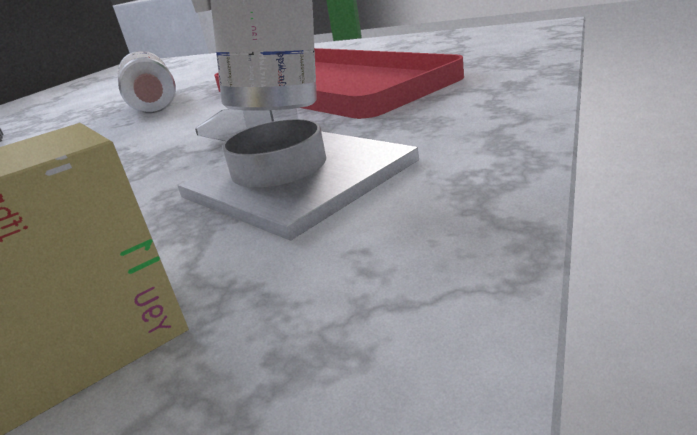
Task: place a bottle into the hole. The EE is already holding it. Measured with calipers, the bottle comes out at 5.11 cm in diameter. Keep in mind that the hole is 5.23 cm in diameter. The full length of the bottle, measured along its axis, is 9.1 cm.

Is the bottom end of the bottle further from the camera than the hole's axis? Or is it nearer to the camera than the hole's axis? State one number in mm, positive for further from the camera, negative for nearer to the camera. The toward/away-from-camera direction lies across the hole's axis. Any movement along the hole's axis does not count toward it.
2
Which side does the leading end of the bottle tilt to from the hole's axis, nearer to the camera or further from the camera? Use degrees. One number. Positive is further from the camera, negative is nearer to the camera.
-7
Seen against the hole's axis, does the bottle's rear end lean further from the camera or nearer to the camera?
Further
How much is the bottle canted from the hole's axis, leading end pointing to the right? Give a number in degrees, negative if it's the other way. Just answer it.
-9
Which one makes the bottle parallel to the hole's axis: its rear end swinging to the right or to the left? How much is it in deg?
9 degrees left
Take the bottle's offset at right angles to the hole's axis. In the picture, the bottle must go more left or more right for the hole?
More left
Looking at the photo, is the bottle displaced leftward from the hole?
No
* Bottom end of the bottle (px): [270, 104]
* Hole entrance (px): [271, 135]
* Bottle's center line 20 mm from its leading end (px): [267, 66]
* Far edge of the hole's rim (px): [268, 122]
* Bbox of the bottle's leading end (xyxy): [226, 99, 312, 110]
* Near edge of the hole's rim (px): [274, 150]
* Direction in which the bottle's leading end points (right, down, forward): [0.02, 0.94, 0.34]
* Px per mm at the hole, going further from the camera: 0.5
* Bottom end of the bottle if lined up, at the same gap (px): [264, 106]
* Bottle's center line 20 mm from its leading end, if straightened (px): [261, 67]
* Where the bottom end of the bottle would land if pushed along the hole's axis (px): [276, 133]
